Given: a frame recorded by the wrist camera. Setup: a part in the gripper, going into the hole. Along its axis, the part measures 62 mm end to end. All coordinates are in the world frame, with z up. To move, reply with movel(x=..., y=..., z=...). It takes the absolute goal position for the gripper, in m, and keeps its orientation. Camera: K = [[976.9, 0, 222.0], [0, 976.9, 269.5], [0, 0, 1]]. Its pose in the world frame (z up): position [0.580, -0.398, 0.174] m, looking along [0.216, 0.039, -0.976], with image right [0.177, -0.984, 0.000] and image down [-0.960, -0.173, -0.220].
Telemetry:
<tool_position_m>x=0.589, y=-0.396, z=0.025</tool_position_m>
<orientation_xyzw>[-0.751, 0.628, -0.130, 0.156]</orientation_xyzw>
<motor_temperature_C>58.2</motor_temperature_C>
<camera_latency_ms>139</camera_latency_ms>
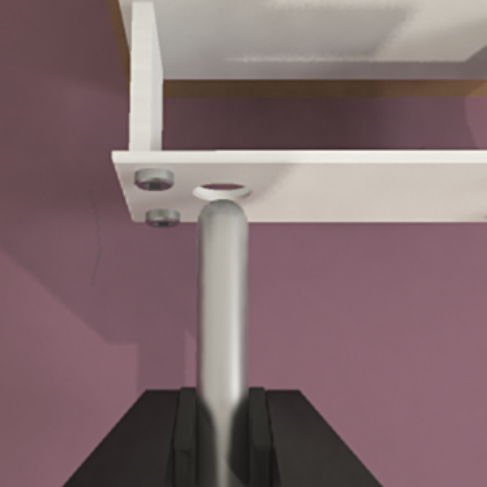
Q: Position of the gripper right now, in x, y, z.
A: x=0.589, y=-0.396, z=0.025
